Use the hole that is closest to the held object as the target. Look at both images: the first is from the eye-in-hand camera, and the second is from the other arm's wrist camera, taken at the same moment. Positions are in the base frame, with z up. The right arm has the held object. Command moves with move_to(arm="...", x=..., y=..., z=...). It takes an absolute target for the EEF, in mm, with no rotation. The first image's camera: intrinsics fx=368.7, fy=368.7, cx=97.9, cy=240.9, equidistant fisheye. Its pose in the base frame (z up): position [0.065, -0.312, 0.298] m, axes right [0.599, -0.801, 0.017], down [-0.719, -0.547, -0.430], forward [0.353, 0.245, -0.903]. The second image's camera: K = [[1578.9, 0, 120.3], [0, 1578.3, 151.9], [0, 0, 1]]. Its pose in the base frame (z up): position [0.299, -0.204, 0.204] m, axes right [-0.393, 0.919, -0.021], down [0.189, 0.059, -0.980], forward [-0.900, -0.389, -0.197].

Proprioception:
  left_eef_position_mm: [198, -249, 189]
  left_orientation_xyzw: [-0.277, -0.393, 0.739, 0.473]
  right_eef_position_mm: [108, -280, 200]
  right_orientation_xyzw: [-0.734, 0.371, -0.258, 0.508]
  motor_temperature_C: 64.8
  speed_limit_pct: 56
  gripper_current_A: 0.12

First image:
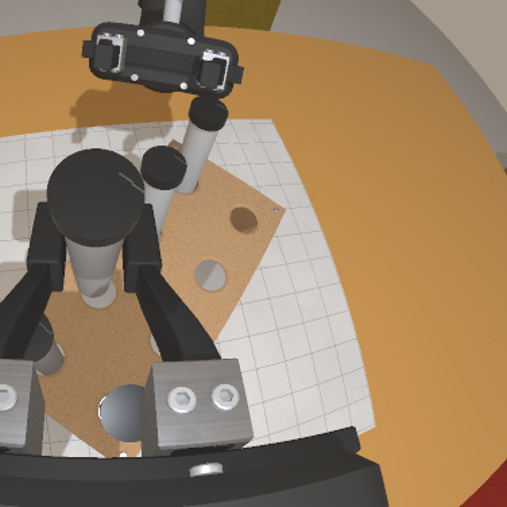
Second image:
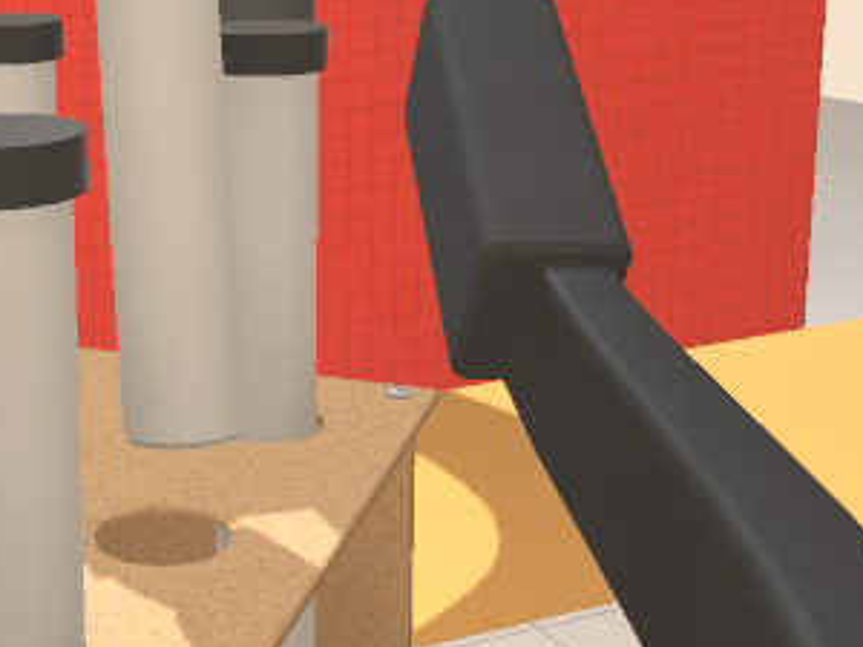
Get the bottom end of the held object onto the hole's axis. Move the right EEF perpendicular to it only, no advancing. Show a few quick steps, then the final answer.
Now at [108, -280, 200]
Move by [1, -3, 0]
x: 108 + 1 = 109
y: -280 - 3 = -283
z: 200 + 0 = 200
So: move_to(arm="right", x=109, y=-283, z=200)
